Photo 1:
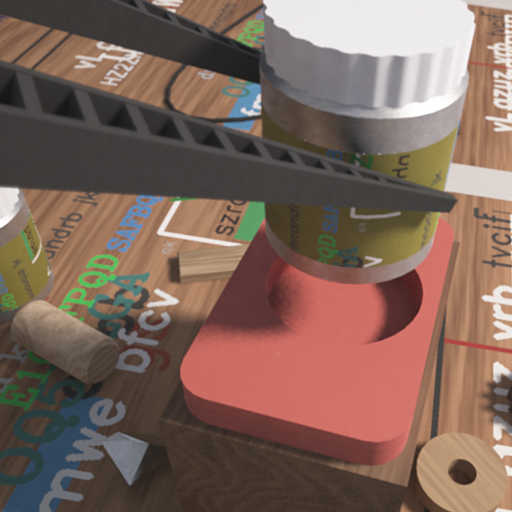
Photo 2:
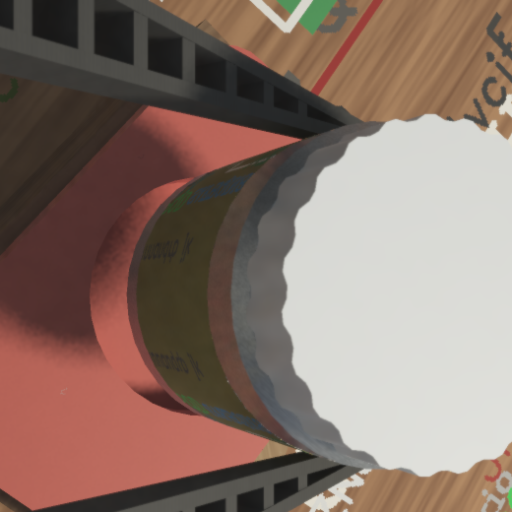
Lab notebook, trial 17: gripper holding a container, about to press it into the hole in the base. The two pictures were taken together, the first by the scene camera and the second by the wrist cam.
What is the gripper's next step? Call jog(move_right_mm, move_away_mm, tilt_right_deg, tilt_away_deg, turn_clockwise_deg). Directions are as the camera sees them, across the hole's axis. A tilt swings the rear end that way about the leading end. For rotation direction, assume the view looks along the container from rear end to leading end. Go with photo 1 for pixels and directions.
jog(0.1, -0.2, 0, 0, 0)
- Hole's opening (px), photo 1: (345, 285)
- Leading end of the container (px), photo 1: (349, 230)
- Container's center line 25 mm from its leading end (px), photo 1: (355, 164)
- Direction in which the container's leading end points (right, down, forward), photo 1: [-0.08, 0.67, 0.74]
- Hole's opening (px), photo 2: (212, 296)
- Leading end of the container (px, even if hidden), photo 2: (254, 295)
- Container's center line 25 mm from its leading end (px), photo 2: (307, 295)
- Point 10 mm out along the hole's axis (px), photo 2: (228, 296)
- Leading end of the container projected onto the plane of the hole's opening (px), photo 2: (212, 295)
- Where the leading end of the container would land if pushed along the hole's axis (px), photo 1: (344, 284)
